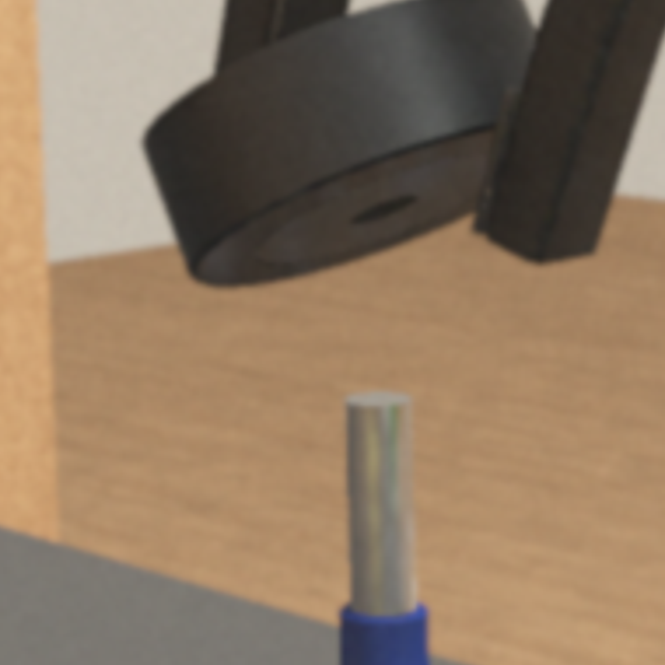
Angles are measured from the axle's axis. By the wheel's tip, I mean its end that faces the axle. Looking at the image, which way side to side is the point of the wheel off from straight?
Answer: Right

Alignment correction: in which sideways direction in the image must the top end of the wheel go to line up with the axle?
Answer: Right

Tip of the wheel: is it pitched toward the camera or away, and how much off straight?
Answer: Toward, 21°

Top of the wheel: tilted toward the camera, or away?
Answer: Away

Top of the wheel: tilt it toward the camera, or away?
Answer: Toward

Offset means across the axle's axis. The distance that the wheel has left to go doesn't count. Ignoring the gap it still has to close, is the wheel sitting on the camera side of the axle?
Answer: Yes

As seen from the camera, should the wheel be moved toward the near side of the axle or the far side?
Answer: far

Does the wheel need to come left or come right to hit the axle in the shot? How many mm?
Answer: Left, 1.5 mm

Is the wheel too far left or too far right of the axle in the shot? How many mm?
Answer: Right, 1.5 mm

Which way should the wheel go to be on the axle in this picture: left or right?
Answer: left
